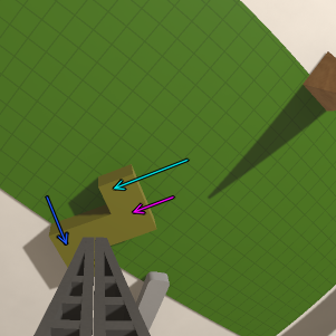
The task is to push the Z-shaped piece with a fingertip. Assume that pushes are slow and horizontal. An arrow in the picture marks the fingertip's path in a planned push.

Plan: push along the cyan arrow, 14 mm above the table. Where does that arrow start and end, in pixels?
From [187, 160] to [114, 188]

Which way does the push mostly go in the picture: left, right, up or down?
left

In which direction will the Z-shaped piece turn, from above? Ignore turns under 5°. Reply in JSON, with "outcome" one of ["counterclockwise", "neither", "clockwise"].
{"outcome": "counterclockwise"}
